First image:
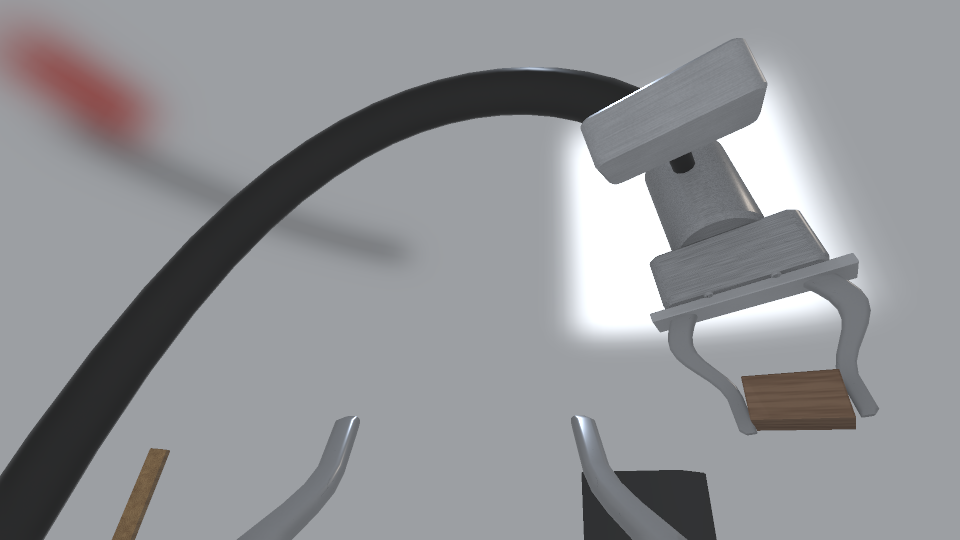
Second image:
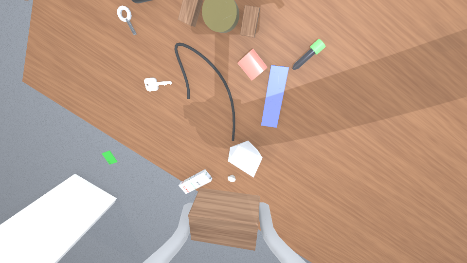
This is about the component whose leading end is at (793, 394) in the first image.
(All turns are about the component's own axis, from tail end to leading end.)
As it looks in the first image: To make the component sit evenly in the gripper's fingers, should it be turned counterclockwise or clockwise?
Counterclockwise
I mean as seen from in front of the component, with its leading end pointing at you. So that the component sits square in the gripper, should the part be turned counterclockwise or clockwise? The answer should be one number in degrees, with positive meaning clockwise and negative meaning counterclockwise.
-9
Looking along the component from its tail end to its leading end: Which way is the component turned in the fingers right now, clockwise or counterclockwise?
Counterclockwise
